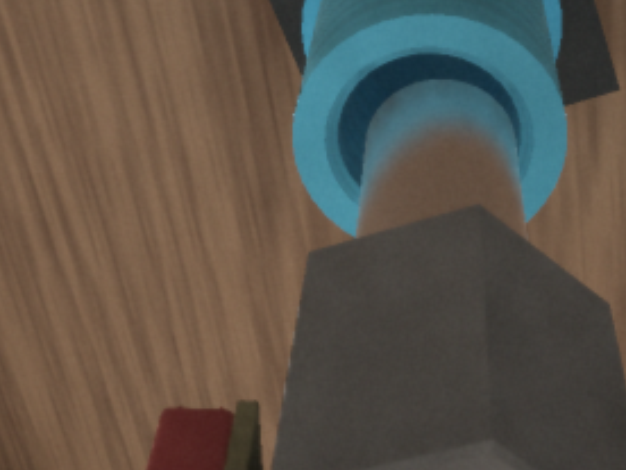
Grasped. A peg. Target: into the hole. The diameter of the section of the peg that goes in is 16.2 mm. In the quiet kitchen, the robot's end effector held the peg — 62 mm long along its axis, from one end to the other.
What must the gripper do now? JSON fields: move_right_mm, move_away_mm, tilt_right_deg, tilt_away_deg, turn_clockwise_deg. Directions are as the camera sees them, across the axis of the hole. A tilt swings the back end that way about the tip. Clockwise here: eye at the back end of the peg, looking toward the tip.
{"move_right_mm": -1.3, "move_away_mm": 0.6, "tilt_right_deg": 0, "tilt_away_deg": 0, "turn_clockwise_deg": 0}
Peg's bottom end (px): (440, 147)
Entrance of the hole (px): (428, 142)
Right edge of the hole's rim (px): (521, 143)
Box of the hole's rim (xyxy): [336, 58, 521, 220]
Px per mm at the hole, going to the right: 9.1
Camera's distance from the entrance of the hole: 13.3 cm
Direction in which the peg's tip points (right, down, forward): [0.07, -0.51, 0.86]
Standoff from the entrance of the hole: 2 mm
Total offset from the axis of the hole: 1 mm
